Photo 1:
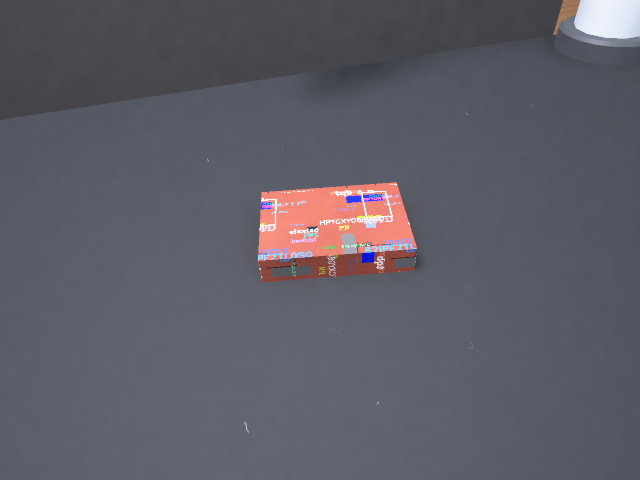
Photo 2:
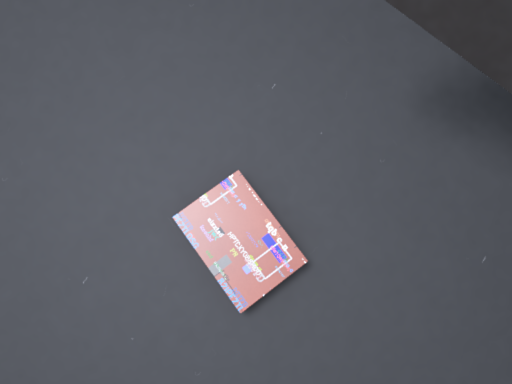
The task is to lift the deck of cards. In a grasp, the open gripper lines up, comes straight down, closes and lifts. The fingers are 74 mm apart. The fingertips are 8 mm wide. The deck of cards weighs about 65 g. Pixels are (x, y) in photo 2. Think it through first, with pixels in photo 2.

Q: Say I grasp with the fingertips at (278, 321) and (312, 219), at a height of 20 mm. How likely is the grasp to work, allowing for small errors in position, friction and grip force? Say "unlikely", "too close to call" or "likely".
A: Way in: clear.
Between the pads: nothing. They close 3 mm short of it.
Answer: unlikely
